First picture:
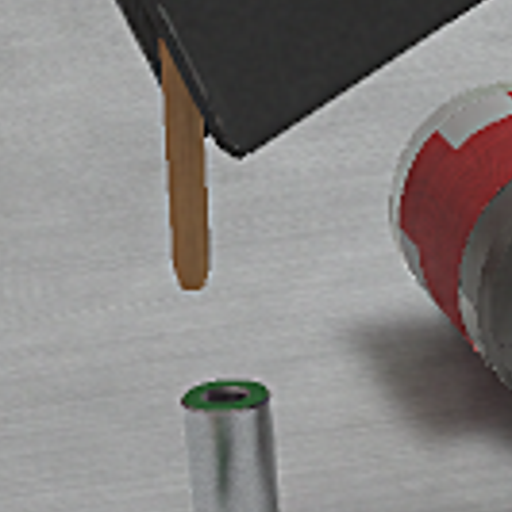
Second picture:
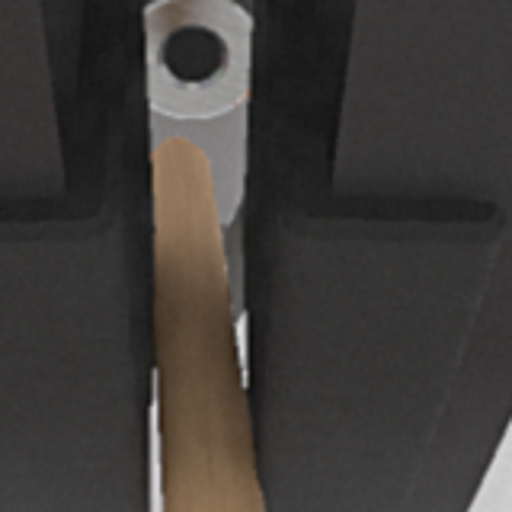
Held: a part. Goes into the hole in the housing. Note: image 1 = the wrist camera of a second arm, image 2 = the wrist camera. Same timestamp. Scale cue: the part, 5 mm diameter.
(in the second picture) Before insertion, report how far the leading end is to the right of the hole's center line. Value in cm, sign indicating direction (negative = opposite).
-0.17

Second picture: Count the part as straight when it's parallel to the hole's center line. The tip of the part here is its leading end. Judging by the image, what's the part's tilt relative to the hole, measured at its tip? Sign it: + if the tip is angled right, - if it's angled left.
-2°

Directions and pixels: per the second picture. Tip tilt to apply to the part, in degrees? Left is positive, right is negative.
-2°

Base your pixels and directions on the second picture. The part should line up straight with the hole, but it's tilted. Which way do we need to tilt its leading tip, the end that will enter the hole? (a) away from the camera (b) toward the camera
b

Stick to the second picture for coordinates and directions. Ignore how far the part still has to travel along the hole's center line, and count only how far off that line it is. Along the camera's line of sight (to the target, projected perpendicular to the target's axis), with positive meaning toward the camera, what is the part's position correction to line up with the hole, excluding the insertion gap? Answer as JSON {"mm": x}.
{"mm": 2.7}

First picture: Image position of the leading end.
(192, 286)

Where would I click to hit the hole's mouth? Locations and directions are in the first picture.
(225, 394)

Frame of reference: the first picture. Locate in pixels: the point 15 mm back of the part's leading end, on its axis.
(186, 171)

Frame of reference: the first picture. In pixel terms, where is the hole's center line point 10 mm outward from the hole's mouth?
(219, 322)

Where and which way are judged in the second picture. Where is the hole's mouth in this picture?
(193, 57)

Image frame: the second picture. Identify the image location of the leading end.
(176, 155)

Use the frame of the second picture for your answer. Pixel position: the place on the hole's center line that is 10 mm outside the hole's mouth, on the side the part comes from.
(195, 99)

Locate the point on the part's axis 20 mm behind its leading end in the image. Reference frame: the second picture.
(188, 276)

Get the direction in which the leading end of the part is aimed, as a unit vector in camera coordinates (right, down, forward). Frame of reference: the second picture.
[-0.07, -0.67, 0.74]

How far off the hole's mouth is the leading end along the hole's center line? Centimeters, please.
1.50 cm

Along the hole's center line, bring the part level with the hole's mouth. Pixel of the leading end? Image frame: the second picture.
(174, 86)

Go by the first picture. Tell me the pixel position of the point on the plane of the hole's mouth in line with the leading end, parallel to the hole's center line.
(202, 394)
